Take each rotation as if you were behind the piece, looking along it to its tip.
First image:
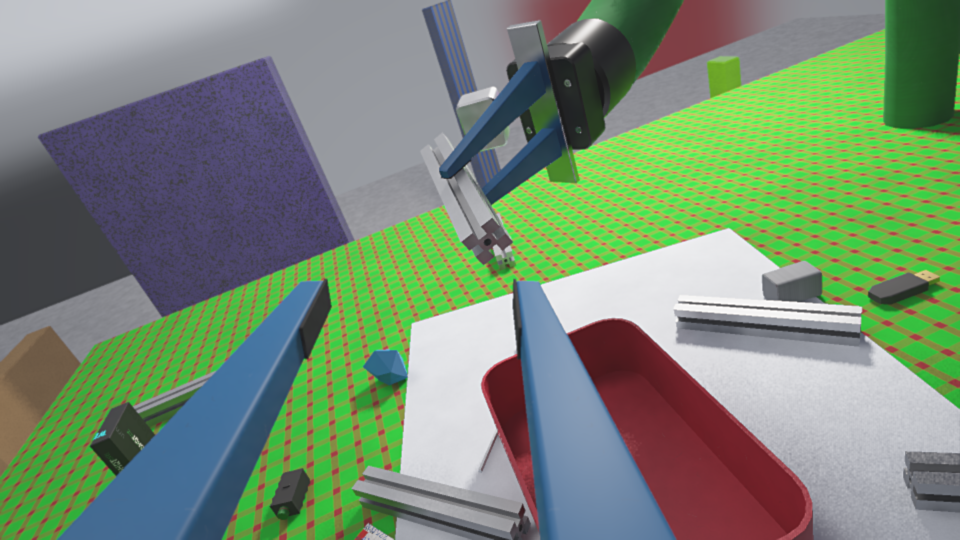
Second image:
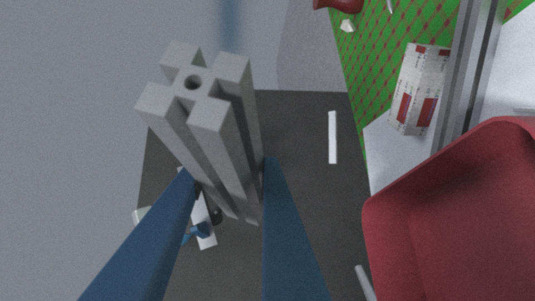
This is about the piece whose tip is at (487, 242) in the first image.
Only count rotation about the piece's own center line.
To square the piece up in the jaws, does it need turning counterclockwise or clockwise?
Counterclockwise
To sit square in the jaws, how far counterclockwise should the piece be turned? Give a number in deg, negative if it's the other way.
18
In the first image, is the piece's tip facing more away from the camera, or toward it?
Toward
